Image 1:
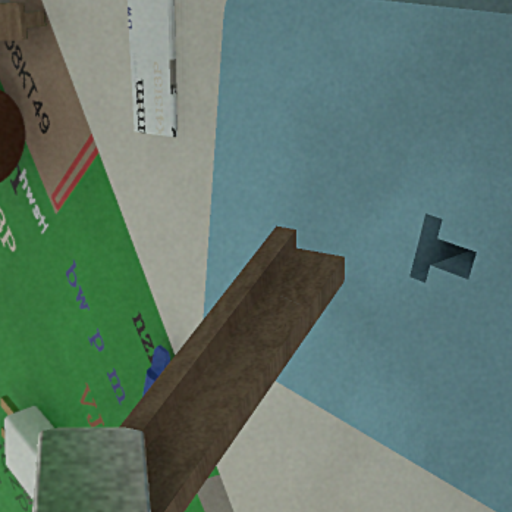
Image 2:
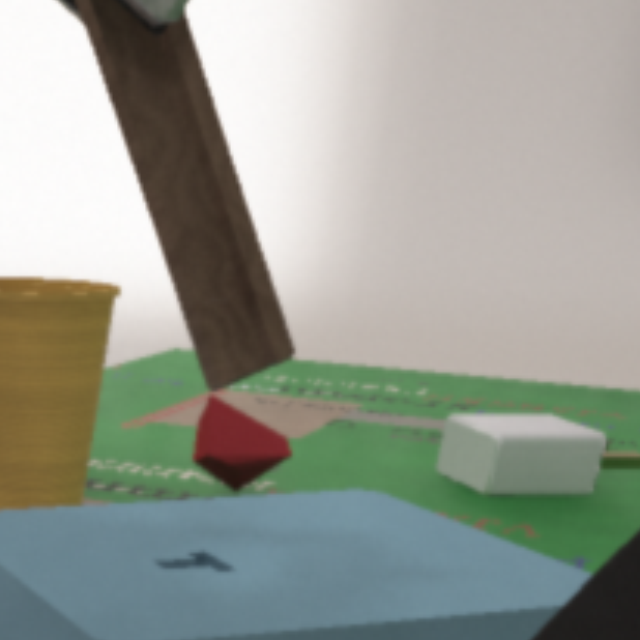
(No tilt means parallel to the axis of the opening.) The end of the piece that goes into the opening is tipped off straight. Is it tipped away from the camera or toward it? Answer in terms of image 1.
away
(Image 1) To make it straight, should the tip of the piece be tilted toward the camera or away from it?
The tip should be tilted 7° toward the camera.
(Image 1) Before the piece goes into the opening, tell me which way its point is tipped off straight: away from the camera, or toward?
Away
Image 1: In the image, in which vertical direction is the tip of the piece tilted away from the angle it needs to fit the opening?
Up
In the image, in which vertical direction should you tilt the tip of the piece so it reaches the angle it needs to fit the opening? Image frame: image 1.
Down
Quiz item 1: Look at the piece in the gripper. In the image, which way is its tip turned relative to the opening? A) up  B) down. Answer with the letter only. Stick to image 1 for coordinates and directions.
A
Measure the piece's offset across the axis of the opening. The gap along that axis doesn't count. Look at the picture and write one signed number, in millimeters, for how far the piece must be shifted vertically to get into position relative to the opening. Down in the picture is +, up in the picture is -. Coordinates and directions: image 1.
+6 mm
